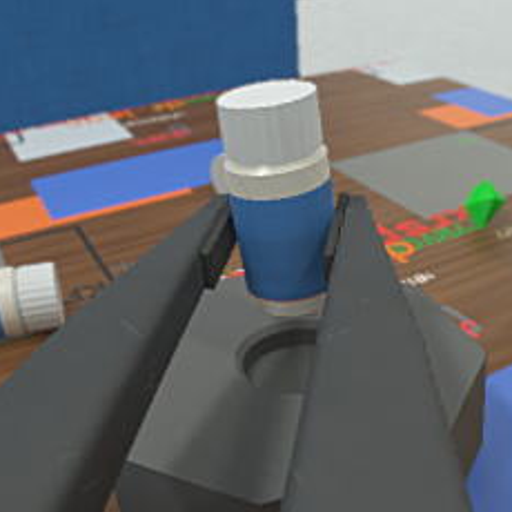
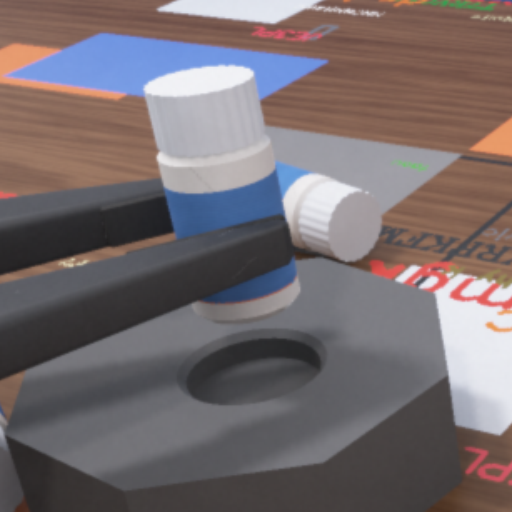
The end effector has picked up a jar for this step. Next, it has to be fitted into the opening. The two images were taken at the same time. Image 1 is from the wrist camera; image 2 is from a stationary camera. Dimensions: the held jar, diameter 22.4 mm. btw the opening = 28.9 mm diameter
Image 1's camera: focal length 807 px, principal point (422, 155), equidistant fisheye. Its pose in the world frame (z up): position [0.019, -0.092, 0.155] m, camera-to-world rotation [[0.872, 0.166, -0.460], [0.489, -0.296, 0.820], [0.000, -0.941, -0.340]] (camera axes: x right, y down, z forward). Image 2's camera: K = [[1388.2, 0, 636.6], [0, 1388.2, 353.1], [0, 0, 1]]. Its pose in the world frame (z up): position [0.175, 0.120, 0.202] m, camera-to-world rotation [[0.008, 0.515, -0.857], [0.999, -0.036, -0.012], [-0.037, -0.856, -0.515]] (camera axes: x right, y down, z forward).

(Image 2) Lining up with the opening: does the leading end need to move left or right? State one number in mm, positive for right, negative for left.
-2

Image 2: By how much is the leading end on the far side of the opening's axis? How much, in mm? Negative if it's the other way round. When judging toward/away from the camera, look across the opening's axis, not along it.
0

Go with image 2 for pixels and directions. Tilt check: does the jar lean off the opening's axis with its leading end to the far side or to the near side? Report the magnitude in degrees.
4.7 degrees to the near side

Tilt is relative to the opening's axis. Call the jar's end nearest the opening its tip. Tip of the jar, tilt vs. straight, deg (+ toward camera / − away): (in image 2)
4.7°

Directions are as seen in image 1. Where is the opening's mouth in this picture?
(301, 354)

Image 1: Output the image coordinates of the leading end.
(298, 299)

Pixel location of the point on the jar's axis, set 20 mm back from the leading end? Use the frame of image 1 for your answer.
(285, 220)

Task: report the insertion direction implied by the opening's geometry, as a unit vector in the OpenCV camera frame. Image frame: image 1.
[0.00, 0.94, 0.34]

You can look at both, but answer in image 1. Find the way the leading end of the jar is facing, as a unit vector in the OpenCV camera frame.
[0.08, 0.94, 0.33]

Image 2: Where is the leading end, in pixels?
(248, 306)

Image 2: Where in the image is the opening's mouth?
(252, 365)

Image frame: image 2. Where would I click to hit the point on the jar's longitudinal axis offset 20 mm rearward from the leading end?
(229, 218)

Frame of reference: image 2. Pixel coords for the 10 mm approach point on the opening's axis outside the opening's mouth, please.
(244, 325)

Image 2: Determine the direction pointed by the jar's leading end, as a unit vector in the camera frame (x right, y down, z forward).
[0.07, 0.89, 0.45]

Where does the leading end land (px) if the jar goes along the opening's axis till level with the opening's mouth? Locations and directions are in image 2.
(260, 362)

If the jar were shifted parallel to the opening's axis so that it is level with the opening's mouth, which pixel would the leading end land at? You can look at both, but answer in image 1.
(302, 350)
